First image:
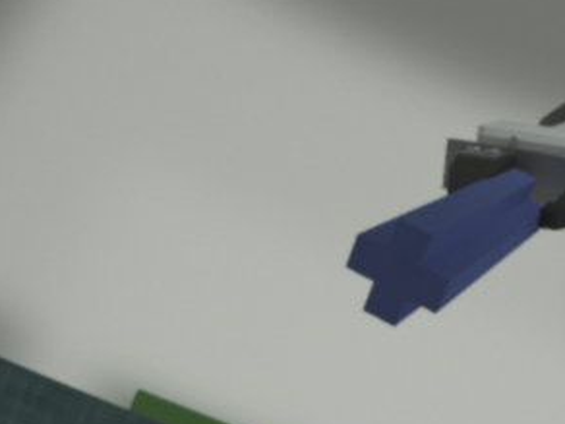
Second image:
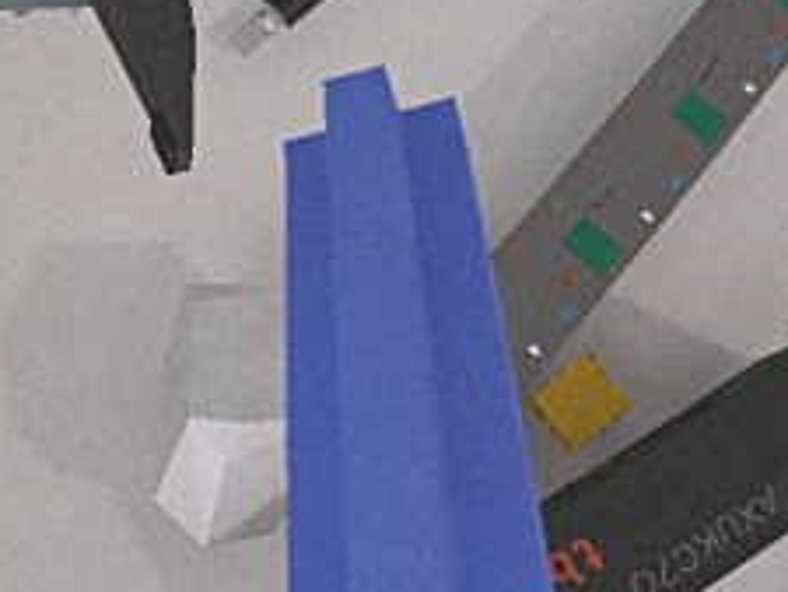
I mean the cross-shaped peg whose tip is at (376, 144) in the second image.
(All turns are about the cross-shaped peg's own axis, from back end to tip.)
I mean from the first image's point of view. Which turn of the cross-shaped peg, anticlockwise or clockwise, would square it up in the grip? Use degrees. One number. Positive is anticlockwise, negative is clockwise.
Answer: +17

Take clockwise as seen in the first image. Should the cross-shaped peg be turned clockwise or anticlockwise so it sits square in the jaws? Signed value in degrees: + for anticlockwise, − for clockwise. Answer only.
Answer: +17

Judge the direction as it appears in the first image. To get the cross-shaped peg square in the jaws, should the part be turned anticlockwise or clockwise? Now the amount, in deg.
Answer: 17° anticlockwise

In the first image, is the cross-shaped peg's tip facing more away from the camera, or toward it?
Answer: Toward

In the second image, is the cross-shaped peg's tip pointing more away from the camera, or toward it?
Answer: Away
